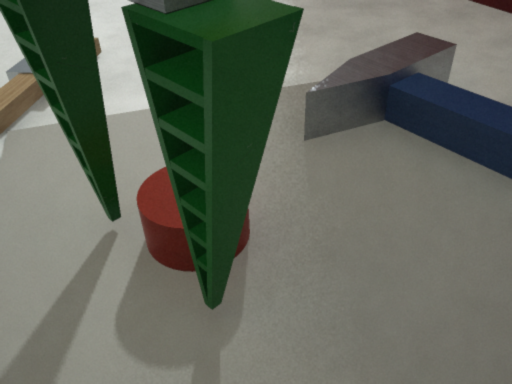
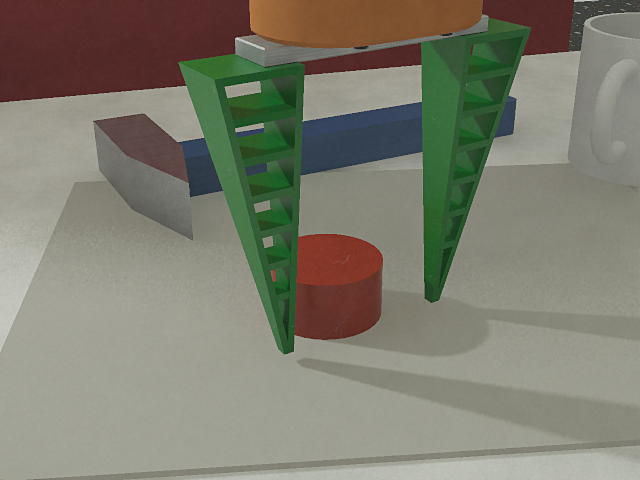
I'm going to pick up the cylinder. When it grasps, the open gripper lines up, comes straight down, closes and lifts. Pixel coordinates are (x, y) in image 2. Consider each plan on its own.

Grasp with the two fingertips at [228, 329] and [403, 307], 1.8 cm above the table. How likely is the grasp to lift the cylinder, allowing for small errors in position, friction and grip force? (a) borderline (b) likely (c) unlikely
c

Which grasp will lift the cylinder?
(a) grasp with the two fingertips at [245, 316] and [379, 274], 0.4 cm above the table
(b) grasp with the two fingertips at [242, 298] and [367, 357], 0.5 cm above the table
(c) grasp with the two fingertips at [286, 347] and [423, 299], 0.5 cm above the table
(a)

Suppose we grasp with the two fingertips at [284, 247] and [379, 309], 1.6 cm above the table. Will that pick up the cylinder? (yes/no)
yes
